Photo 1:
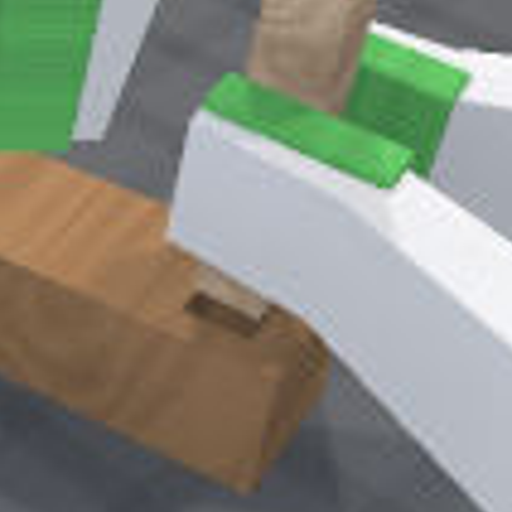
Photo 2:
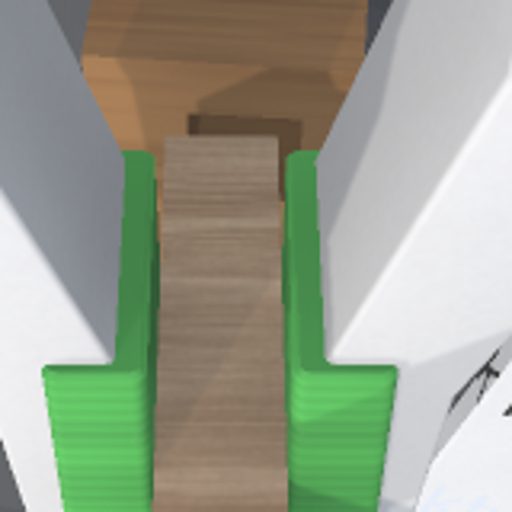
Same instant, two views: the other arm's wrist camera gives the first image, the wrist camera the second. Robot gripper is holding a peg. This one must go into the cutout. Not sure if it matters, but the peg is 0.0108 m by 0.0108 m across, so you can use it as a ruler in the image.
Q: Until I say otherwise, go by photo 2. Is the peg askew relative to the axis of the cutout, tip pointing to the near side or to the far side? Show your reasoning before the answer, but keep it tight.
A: If it were straight, the peg would be seen about 46° from end-on
It's seen about 41° from end-on
Its rear end leans 46 - 41 = 5° to the near side, so its tip points to the far side
=> far side
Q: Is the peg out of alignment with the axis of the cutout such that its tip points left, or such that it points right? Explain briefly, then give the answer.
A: Tip at x=221, y=179
30 mm back along its center line: x=220, y=413
If it were straight, that would be at x=191, y=431
The difference has a component of 26.8 px right
At about 11.31 px/mm, that's 26.8 / 11.31 = 2.4 mm
Its rear end leans asin(2.4 / 30) = 5° that way, so its tip points left
=> left
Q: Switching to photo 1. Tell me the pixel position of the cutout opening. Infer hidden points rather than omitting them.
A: x=232, y=304
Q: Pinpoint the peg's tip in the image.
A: x=242, y=282
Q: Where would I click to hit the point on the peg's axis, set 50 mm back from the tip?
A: x=316, y=17
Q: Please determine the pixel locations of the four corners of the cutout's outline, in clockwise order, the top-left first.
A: x=215, y=269, x=283, y=298, x=251, y=340, x=181, y=310
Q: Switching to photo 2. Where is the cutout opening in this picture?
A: x=244, y=158
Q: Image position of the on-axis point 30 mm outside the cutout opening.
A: x=217, y=405
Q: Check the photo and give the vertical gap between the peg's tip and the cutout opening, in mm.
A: 3.0 mm
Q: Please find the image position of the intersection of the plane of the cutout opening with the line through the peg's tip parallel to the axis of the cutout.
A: x=223, y=156
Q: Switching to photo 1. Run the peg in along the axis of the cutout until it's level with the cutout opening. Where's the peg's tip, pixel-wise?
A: x=239, y=297
